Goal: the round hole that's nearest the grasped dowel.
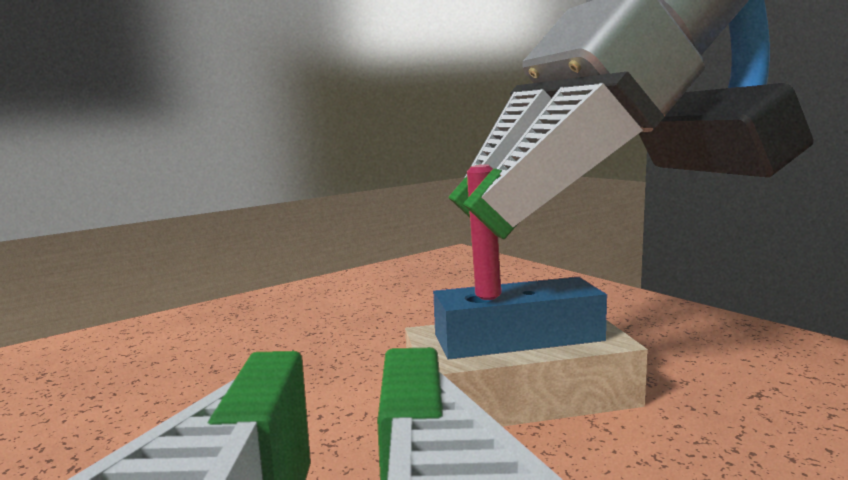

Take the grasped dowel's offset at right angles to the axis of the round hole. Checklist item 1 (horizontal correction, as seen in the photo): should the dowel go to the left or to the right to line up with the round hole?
Left
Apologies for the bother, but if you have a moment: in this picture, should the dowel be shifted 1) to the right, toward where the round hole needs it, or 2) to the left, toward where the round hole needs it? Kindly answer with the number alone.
2
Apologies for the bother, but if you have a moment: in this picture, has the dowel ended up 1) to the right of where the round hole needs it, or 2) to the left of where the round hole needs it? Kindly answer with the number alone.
1
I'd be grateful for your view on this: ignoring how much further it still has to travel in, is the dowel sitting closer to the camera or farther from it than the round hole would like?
closer
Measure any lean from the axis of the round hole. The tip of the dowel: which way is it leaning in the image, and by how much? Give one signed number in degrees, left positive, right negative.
-2°
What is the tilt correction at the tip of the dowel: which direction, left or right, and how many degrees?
Left, 2°
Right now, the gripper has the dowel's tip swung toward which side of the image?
Right
